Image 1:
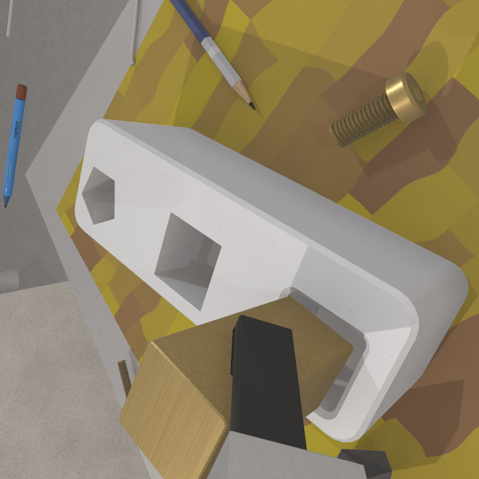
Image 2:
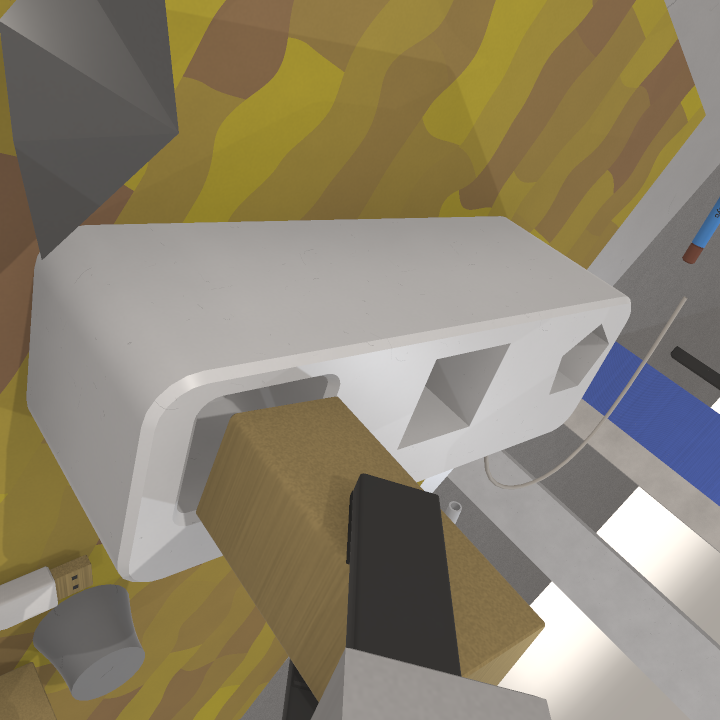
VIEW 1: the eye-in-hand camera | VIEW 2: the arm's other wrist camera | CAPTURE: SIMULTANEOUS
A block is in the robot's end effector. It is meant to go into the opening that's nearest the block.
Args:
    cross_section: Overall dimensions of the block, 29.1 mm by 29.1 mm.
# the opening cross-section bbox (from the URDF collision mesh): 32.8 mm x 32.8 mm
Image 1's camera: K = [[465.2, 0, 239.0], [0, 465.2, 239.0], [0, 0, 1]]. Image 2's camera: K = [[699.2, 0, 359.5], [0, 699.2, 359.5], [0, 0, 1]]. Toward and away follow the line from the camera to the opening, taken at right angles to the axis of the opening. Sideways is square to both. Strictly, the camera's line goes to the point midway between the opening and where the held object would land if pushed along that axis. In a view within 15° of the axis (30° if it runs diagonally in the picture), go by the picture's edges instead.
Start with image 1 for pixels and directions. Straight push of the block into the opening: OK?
No. Turn the block 4° counterclockwise, as seen from its back end. Then slide it straight in.

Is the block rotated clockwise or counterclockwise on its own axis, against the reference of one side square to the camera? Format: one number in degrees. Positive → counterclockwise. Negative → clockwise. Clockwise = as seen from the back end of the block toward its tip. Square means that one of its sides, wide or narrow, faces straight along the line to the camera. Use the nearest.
27
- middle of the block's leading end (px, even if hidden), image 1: [302, 351]
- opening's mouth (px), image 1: [308, 352]
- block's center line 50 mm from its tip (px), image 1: [204, 402]
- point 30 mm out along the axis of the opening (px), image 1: [256, 381]
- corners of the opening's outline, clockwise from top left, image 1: [287, 288], [367, 342], [329, 418], [258, 361]
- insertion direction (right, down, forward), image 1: [0.63, -0.11, 0.77]
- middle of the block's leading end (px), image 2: [268, 453]
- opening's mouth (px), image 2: [258, 449]
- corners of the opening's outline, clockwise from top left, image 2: [206, 406], [336, 378], [299, 483], [178, 523]
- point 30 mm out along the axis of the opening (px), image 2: [338, 549]
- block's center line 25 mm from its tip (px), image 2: [333, 537]
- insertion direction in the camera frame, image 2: [-0.60, -0.58, 0.55]
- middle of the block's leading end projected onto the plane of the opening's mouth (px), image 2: [263, 448]
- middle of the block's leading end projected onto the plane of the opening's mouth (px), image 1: [305, 350]

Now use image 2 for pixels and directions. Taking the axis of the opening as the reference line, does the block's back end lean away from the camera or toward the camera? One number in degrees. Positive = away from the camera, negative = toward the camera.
1
